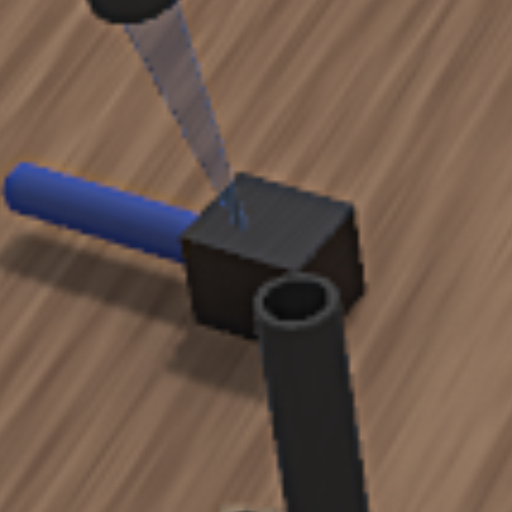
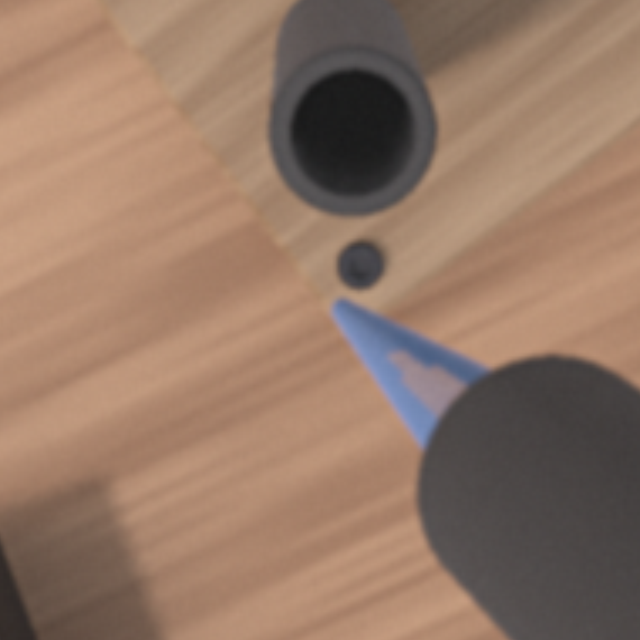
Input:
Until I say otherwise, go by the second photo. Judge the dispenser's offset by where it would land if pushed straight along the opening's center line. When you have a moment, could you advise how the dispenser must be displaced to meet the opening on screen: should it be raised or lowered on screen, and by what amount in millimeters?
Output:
Raised, 12 mm
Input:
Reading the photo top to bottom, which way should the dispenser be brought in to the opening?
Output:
Toward the top
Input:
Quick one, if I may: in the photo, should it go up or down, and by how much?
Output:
Up, 12 mm
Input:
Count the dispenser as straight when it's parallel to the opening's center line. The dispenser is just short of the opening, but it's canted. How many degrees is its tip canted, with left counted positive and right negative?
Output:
+12°
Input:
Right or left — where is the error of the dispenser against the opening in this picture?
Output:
Left
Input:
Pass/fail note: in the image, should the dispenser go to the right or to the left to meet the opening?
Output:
To the right
